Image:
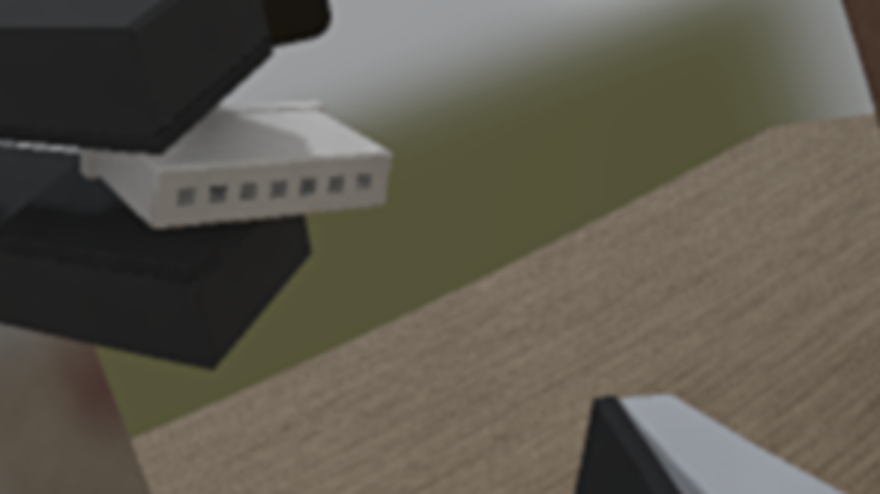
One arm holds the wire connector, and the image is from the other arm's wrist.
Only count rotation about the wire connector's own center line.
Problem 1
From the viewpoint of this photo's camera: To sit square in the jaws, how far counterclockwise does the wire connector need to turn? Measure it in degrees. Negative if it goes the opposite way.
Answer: 19

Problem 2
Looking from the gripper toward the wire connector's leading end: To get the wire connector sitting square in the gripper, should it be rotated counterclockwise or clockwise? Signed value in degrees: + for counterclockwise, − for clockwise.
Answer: -19
